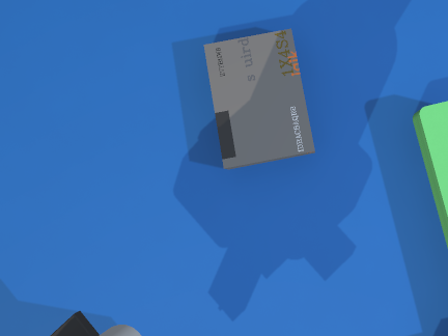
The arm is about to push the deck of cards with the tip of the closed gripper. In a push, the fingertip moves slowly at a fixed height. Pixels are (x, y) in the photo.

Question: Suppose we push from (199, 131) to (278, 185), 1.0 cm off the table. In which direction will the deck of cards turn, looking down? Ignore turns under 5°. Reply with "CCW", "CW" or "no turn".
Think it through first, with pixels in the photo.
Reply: In the photo, it goes mostly right.
The center of mass is at (259, 99).
The push's line passes below the center of mass.
Pushing right, below the center of mass, turns it counterclockwise.
Answer: CCW
